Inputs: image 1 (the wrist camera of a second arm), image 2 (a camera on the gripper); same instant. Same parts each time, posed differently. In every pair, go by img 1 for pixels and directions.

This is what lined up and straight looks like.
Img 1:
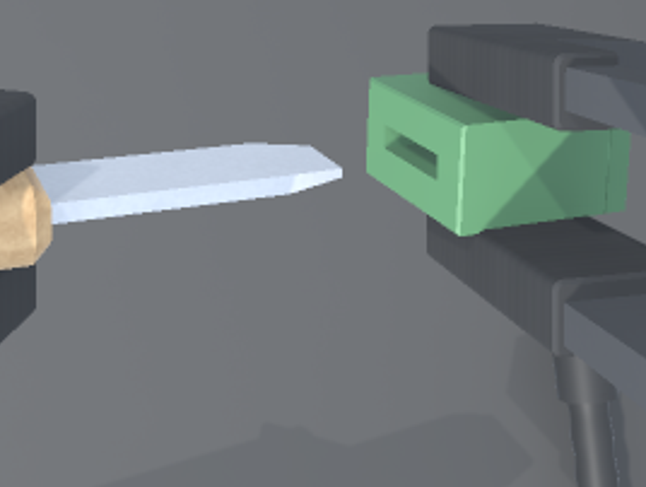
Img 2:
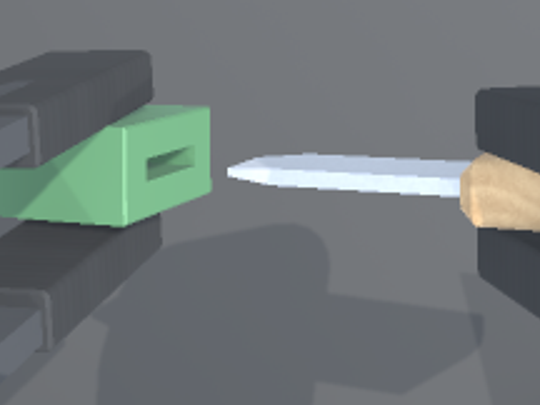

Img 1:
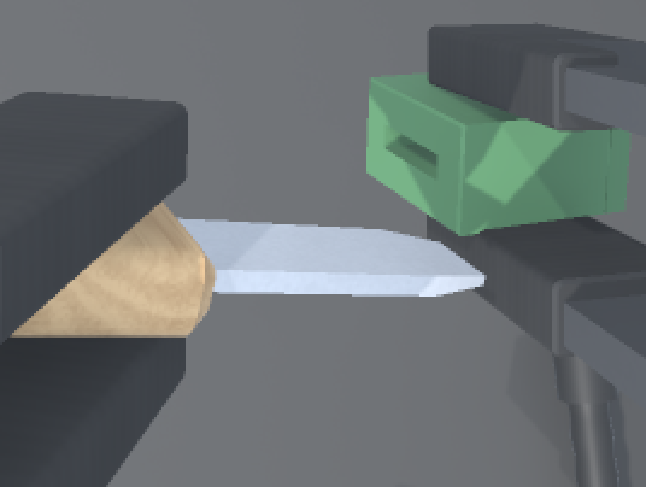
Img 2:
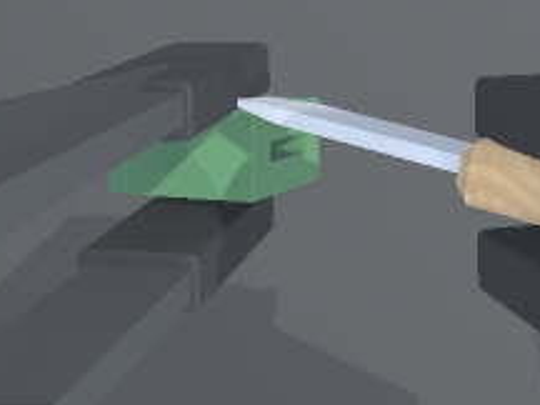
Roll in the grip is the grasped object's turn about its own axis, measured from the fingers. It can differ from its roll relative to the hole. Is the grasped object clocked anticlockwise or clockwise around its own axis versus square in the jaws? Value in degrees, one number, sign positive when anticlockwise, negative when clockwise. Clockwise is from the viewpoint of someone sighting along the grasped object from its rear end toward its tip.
-4

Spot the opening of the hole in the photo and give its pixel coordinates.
[409, 151]

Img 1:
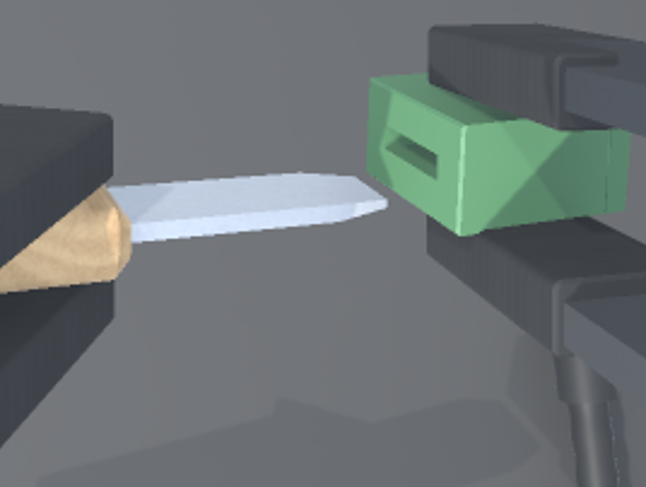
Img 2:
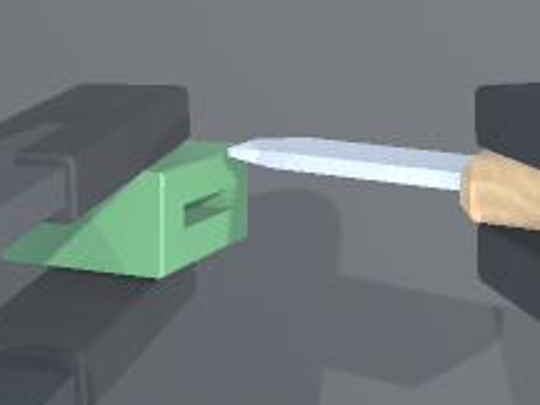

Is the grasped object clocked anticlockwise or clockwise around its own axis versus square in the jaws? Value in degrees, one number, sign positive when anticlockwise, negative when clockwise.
0

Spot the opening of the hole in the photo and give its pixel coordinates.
[409, 151]

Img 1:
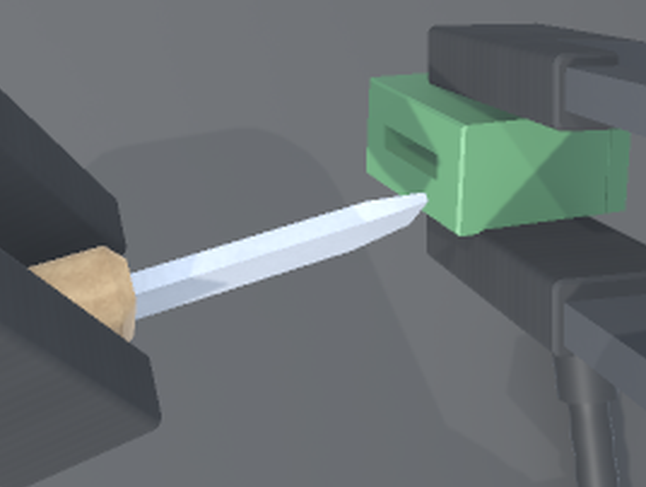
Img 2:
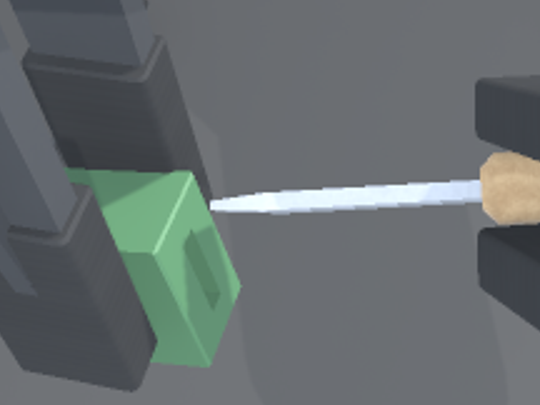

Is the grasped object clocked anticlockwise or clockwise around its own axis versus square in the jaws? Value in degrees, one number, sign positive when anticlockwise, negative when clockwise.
-14

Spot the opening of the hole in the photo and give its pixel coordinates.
[409, 151]

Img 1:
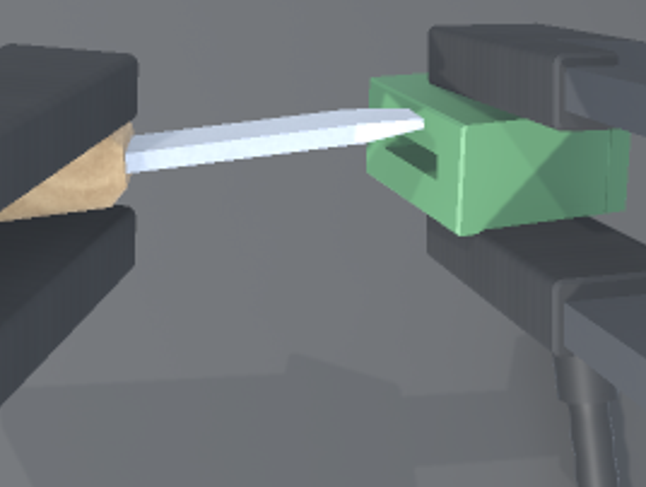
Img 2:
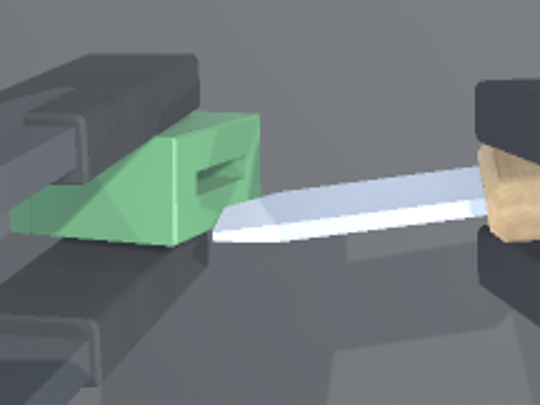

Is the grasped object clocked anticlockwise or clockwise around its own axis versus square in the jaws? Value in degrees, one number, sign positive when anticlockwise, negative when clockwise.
8

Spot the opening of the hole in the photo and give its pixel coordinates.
[409, 151]

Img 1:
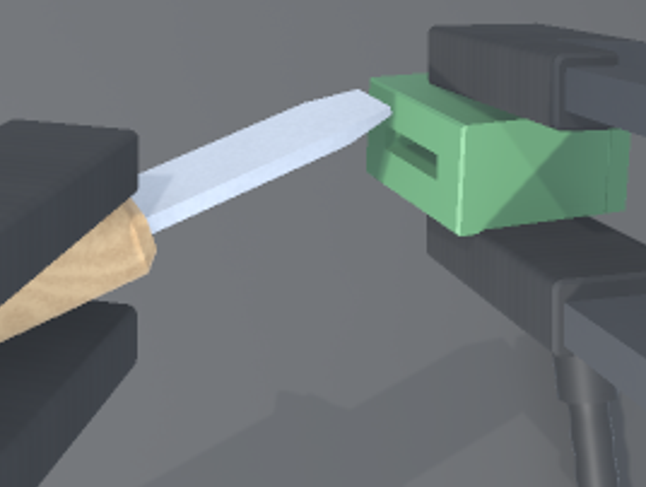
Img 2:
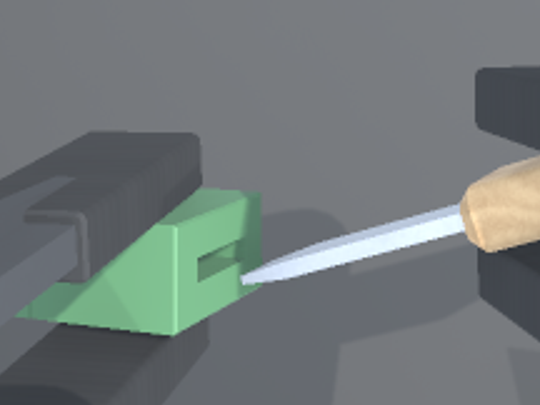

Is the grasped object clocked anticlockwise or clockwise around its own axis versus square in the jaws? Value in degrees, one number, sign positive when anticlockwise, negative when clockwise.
-2

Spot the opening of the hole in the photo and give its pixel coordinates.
[409, 151]
